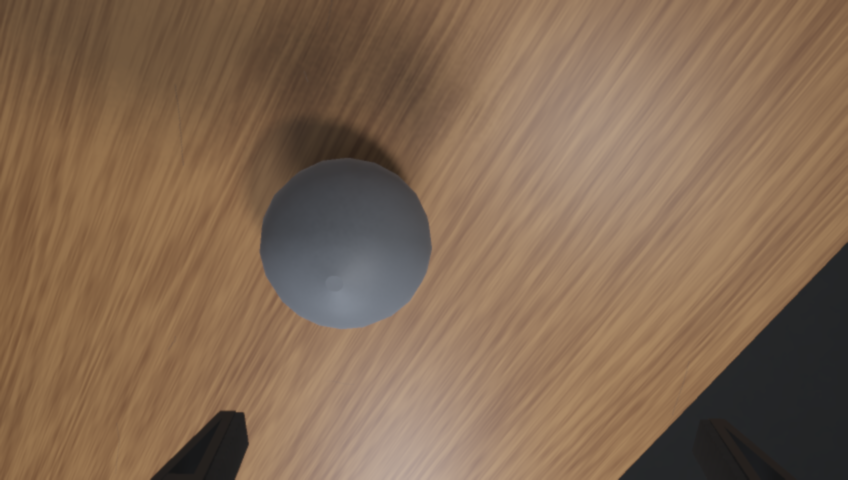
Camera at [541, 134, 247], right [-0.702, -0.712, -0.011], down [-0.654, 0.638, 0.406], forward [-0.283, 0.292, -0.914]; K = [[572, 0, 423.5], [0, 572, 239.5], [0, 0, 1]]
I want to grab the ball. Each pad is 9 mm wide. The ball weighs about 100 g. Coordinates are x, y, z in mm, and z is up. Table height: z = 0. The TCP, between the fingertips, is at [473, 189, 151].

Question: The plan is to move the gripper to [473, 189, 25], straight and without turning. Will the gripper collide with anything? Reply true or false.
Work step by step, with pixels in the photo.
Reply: Path of the gripper's tip: [470, 431] to [451, 215]
Height above the table: 151 mm to 25 mm
After 85 mm, a finger hits the ball at [317, 267].
Answer: true
